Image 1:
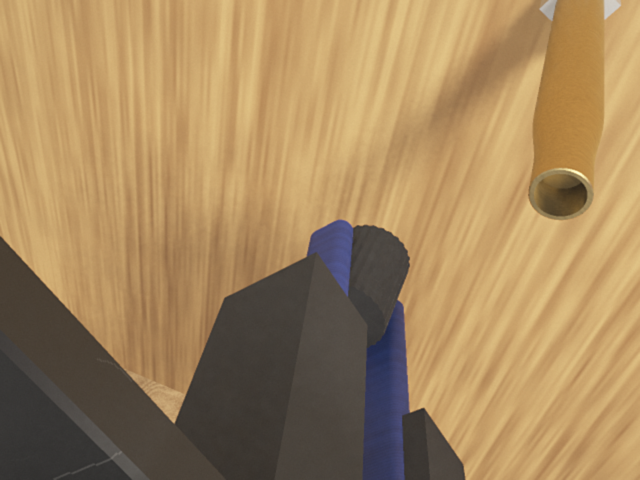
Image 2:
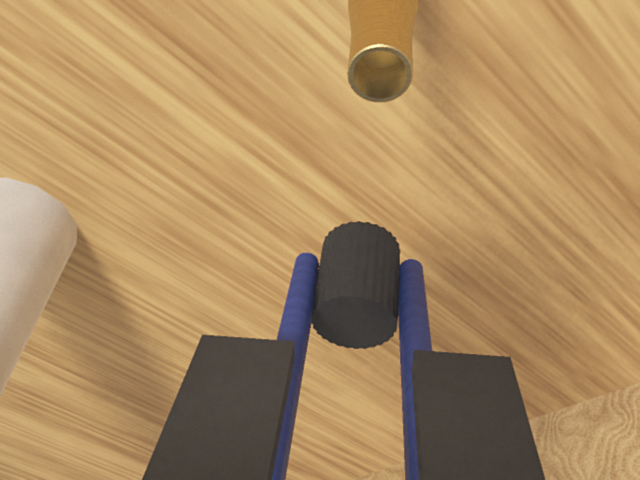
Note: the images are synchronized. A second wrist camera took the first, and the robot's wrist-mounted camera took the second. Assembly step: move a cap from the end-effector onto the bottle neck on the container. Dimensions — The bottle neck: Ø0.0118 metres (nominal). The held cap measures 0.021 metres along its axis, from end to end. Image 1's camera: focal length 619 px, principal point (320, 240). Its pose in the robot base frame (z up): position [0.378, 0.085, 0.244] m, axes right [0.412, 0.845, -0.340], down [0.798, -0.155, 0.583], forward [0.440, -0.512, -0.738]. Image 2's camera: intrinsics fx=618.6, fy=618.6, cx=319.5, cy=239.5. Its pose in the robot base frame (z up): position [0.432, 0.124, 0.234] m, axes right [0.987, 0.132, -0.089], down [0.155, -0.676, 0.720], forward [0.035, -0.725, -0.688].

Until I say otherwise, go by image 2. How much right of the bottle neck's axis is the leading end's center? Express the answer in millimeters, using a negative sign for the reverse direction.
-1.9
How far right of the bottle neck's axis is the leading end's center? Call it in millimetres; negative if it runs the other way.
-1.9
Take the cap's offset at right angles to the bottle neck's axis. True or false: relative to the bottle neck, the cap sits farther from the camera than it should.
True
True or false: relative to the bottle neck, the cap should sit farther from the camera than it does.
False
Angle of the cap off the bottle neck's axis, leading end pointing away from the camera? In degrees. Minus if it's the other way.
1
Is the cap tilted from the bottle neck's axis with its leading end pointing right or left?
Right
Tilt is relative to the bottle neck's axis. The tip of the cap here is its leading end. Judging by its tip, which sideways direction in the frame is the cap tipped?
Right
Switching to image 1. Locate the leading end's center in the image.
(372, 257)
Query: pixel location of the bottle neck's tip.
(560, 195)
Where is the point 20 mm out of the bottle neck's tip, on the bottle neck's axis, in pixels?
(553, 258)
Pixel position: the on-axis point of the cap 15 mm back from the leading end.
(352, 299)
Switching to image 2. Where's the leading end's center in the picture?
(361, 249)
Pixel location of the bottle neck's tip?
(379, 75)
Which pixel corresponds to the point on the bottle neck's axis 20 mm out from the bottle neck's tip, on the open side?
(377, 143)
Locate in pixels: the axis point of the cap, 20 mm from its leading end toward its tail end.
(354, 321)
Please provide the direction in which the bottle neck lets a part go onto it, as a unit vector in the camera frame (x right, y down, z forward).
[0.09, -0.72, 0.69]
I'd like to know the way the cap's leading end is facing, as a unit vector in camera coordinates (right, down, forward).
[0.12, -0.71, 0.70]
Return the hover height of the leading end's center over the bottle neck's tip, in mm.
4.4 mm
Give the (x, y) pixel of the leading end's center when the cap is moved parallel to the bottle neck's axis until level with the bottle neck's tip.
(362, 235)
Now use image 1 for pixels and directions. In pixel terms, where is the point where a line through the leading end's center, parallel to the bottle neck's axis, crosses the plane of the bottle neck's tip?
(377, 245)
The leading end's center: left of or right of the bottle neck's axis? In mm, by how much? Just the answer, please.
Left, 32.7 mm
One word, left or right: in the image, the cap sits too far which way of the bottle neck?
left
